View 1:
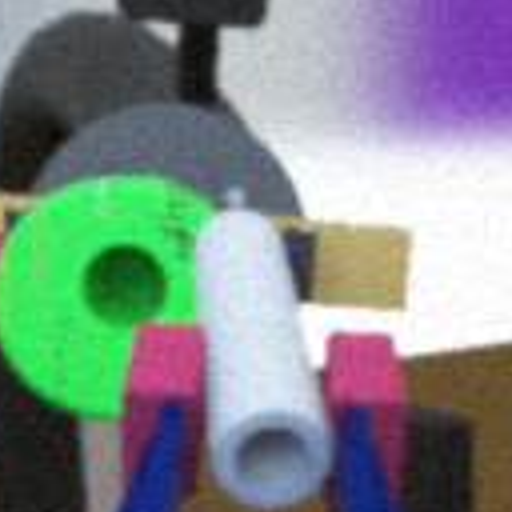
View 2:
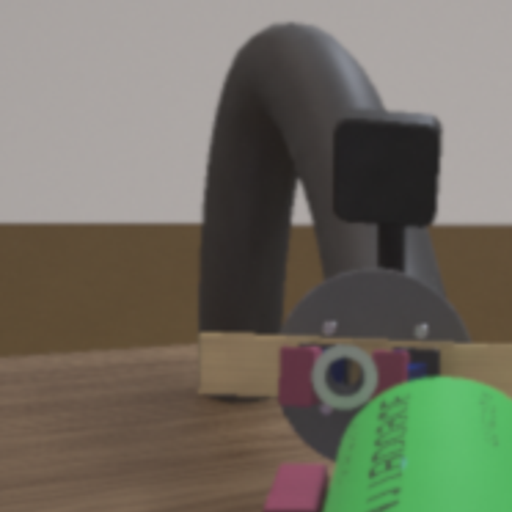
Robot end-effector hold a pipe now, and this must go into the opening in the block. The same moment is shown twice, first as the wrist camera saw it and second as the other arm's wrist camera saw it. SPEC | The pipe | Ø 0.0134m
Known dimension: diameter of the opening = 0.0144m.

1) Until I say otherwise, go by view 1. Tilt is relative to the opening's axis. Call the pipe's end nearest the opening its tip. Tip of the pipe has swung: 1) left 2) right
1
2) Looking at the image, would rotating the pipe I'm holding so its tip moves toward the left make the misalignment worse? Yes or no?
Yes
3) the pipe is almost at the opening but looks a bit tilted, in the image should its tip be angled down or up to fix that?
its tip should be angled down.
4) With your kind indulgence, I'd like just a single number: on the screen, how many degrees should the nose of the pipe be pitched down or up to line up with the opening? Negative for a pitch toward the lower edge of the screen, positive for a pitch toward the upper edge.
-21°
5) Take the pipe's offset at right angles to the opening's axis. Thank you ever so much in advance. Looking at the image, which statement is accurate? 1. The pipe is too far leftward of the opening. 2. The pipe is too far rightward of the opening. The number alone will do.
2
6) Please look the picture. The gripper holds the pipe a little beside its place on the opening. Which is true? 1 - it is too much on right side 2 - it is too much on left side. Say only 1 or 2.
1
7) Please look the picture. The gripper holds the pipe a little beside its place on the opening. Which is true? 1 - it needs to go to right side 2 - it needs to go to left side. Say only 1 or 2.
2
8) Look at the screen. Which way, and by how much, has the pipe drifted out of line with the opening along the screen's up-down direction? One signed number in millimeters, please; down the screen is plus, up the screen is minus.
-7.2 mm
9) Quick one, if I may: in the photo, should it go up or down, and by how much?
Down, 7.2 mm
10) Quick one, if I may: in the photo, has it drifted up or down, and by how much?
Up, 7.2 mm
